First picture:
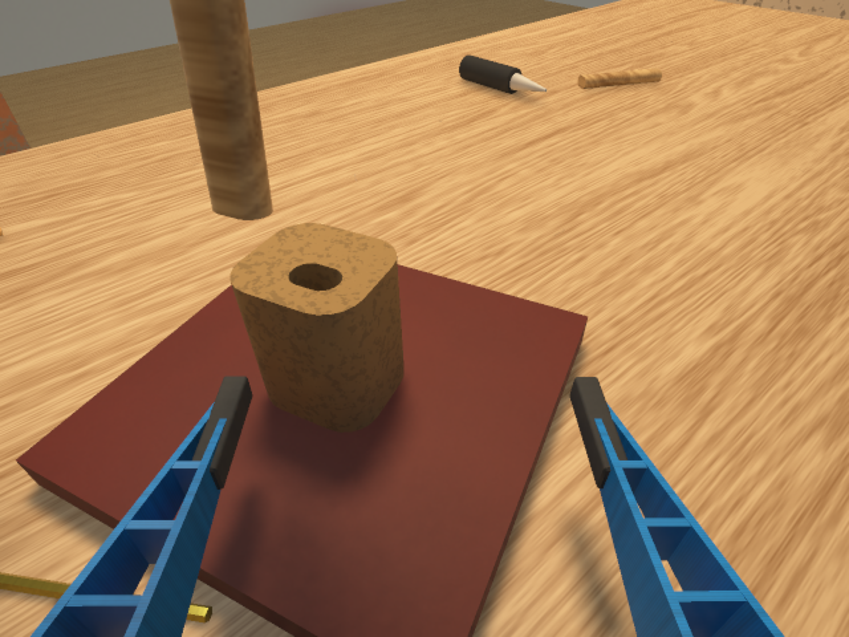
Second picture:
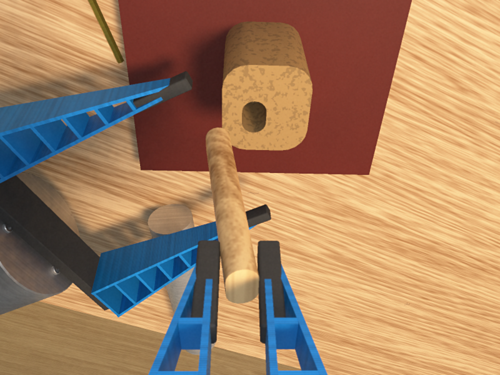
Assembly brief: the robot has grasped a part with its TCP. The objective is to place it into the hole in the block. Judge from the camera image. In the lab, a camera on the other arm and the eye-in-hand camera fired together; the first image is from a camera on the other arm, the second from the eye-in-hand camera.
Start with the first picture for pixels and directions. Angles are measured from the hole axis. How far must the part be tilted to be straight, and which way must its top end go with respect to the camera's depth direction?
5 degrees, top end toward the camera
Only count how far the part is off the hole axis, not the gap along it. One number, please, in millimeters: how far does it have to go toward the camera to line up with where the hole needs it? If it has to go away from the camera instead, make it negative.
-7 mm
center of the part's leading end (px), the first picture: (242, 209)
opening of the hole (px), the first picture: (315, 276)
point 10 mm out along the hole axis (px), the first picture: (308, 241)
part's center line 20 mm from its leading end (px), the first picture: (224, 103)
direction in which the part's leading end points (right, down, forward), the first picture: [-0.04, 0.82, 0.57]
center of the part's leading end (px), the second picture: (217, 143)
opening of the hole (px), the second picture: (254, 117)
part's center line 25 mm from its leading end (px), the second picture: (225, 189)
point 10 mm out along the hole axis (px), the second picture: (254, 131)
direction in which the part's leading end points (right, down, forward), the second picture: [-0.15, -0.63, 0.77]
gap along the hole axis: 2.4 cm
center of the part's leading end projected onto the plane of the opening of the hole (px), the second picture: (220, 107)
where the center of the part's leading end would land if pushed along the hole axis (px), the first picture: (269, 303)
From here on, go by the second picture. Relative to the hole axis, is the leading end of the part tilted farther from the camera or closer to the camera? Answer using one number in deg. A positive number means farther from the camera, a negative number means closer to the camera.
0
